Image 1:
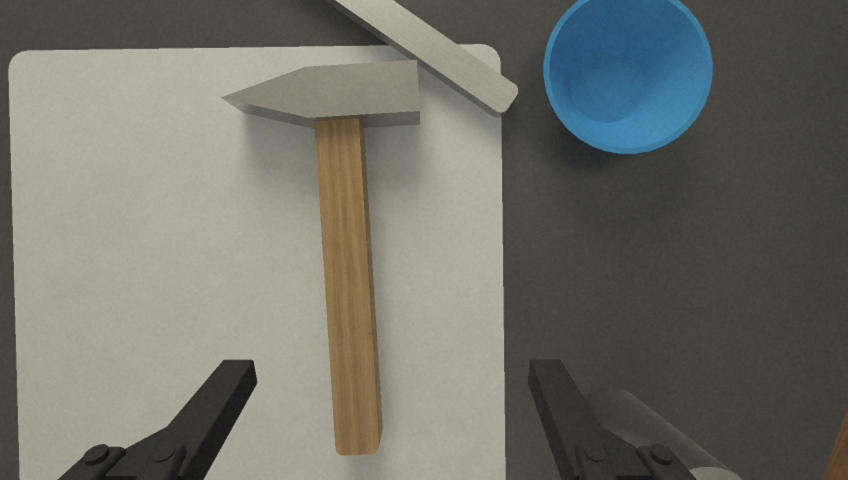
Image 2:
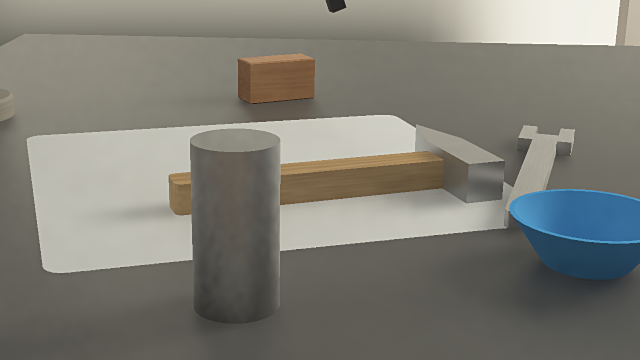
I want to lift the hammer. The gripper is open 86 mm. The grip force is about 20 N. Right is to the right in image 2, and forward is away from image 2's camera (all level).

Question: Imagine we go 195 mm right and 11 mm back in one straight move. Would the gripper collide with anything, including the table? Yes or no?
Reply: No
